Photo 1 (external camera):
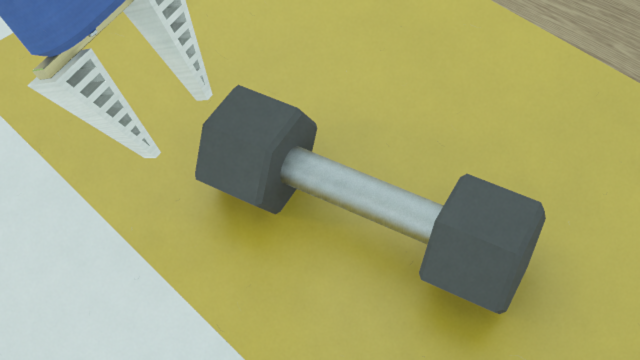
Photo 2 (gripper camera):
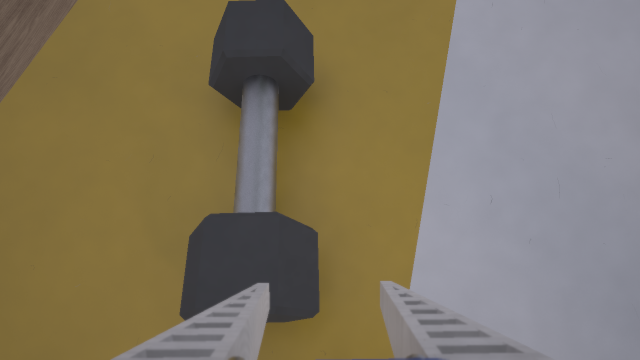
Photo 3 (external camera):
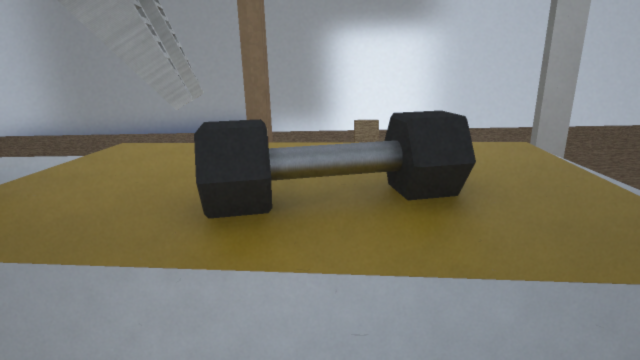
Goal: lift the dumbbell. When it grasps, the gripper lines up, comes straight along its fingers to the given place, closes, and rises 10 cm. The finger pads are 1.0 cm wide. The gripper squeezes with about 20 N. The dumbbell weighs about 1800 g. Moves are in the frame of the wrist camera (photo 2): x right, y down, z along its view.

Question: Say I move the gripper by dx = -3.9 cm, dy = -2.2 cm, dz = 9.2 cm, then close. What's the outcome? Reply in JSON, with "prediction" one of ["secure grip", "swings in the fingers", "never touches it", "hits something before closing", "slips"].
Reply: {"prediction": "hits something before closing"}

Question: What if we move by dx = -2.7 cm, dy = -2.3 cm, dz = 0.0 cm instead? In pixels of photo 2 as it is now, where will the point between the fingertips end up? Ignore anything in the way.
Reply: (256, 234)

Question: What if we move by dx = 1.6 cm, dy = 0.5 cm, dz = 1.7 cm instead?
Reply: (362, 294)
